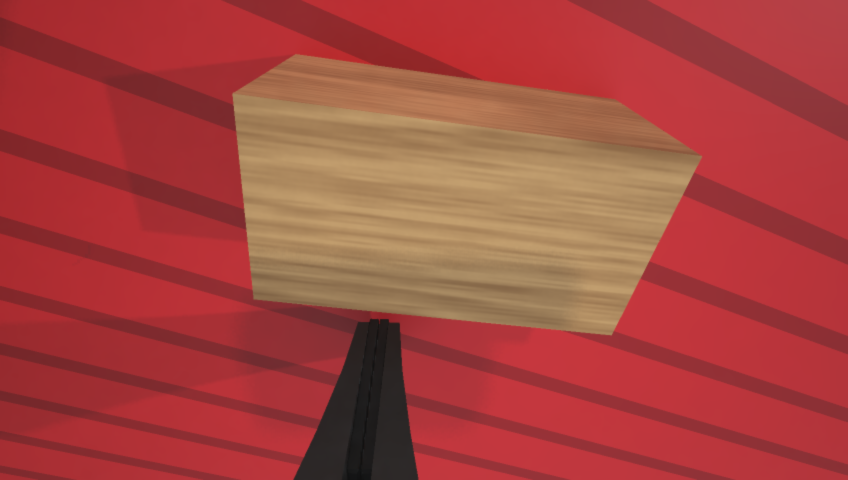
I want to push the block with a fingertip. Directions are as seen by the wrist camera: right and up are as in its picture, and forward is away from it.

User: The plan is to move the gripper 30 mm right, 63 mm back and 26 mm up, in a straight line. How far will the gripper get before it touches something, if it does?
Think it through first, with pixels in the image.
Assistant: Path of the gripper's tip: (380, 343) to (585, 247)
Height above the table: 7 mm to 46 mm
After 30 mm, a finger hits the block at (462, 318).
Answer: About 30 mm
